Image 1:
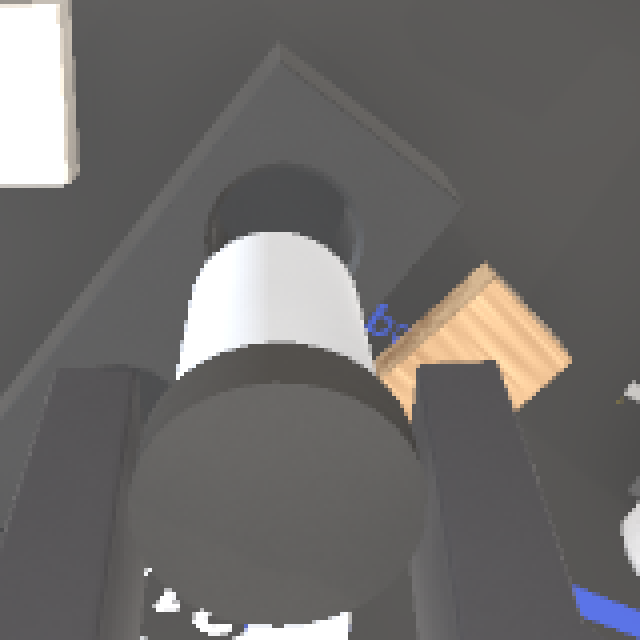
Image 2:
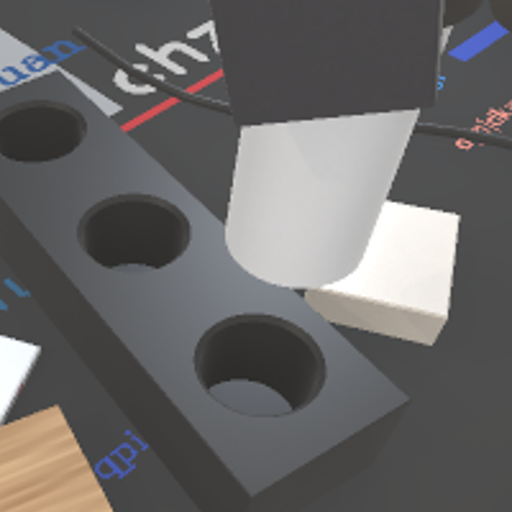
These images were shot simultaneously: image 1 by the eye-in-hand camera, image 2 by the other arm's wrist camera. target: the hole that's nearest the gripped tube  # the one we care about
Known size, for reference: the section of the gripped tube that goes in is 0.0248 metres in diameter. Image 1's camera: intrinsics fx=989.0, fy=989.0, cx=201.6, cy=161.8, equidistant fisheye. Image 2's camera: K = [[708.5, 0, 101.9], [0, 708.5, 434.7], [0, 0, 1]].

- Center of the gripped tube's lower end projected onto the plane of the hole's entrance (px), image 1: (272, 238)
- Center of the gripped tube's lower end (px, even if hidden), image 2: (293, 242)
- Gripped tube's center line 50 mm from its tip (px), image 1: (277, 493)
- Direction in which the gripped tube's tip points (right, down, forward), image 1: [0.06, -0.24, 0.97]
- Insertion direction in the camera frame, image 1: [0.06, -0.24, 0.97]
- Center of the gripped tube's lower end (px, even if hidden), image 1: (274, 308)
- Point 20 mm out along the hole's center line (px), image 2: (276, 299)
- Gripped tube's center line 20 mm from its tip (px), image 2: (319, 144)
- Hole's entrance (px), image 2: (259, 362)
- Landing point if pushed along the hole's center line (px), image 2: (262, 355)
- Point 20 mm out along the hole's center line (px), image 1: (287, 279)
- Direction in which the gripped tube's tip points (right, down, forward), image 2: [0.02, 0.53, 0.85]
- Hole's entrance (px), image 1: (284, 239)

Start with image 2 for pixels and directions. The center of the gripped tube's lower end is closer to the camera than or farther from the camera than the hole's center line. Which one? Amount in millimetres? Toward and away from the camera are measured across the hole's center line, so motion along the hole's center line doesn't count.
Farther, 2.2 mm

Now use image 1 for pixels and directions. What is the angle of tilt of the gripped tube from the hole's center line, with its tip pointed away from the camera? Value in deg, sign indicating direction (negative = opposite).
0
